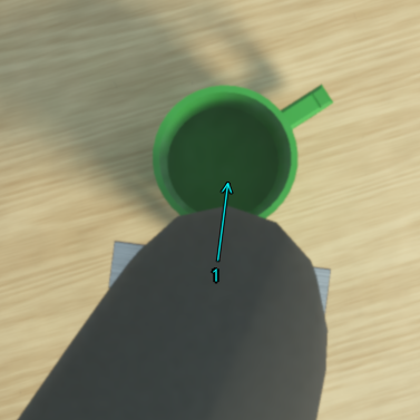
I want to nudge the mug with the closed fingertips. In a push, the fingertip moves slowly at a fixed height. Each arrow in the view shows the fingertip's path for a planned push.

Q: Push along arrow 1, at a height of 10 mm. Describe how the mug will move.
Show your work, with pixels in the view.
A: The push goes from (217, 260) to (227, 183).
In the view, it goes mostly up.
The center of mass is at (232, 155).
The push's line passes through the center of mass.
Pushing up, through the center of mass, slides it with almost no turn.
Answer: It slides along with almost no turn.
